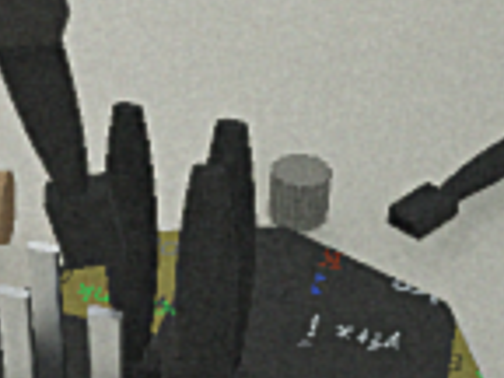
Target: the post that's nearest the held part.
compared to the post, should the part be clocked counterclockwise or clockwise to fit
clockwise
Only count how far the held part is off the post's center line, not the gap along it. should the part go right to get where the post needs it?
yes
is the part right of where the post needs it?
no
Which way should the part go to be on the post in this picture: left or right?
right
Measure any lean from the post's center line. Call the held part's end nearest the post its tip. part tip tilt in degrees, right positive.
11
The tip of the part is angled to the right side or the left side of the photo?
It is angled to the right side.
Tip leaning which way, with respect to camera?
Away from the camera.
